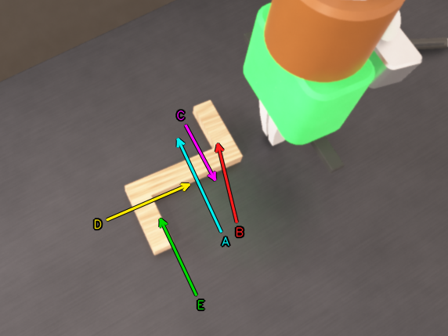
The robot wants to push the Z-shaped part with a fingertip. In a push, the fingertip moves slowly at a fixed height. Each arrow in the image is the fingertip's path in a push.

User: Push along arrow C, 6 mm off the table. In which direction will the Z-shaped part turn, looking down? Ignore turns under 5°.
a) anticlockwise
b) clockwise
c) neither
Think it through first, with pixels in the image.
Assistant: The push goes from (185, 125) to (214, 179).
In the image, it goes mostly down.
The center of mass is at (184, 173).
The push's line passes right of the center of mass.
Pushing down, right of the center of mass, turns it clockwise.
Answer: b
